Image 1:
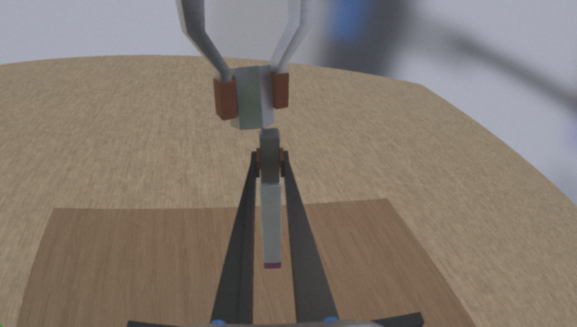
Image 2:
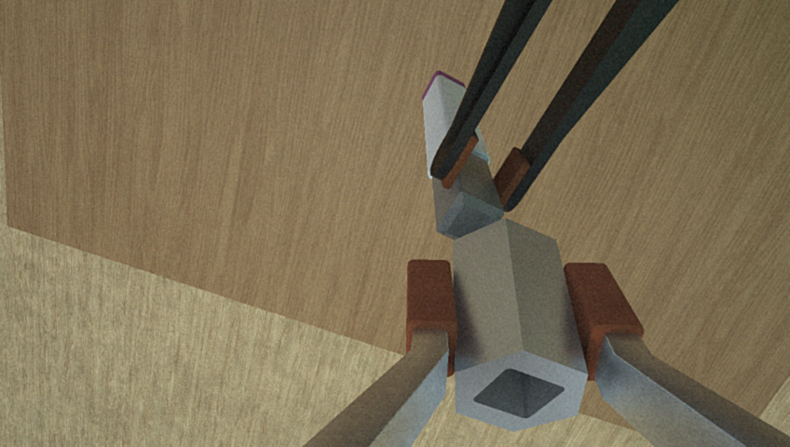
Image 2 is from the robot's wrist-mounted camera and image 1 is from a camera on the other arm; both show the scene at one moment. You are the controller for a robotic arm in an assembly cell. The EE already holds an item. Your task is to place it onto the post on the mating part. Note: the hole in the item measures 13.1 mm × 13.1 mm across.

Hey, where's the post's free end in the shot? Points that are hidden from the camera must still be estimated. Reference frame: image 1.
(269, 131)

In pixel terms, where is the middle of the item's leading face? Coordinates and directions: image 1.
(252, 124)

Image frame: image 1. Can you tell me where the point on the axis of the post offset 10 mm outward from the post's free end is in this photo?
(269, 116)

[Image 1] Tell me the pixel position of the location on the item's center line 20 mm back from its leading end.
(249, 93)

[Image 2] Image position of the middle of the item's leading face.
(502, 260)

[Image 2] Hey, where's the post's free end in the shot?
(470, 225)

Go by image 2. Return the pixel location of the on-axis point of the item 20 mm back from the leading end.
(509, 324)

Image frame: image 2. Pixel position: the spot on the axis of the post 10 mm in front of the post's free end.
(475, 246)

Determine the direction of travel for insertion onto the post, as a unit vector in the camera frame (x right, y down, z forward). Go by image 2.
[0.03, -0.47, 0.88]

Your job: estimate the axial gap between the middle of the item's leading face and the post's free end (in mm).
3.0

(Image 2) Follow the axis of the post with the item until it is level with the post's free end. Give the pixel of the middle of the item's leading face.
(500, 254)

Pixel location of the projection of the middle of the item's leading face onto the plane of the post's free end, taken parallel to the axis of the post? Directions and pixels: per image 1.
(252, 129)

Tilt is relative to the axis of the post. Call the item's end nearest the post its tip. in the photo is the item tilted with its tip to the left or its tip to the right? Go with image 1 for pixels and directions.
right

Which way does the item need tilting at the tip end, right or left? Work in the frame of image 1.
Left

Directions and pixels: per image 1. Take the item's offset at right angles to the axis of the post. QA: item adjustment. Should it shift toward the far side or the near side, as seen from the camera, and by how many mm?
Near side, 3.8 mm

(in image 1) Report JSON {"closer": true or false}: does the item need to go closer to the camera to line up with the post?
{"closer": true}

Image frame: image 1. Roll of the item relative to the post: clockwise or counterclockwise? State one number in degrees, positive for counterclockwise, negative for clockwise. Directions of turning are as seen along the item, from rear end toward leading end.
1

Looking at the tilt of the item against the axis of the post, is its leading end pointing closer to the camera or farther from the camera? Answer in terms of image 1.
closer

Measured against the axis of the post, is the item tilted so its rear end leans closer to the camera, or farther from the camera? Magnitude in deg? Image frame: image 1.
12 degrees farther

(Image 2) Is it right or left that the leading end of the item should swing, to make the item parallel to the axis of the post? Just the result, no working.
left

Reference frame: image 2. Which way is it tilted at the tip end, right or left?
right

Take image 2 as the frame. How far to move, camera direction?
9.9 mm toward the camera.

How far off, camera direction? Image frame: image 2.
9.9 mm too far from the camera.

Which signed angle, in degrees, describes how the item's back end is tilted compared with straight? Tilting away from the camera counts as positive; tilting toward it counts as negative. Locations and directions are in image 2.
+11°
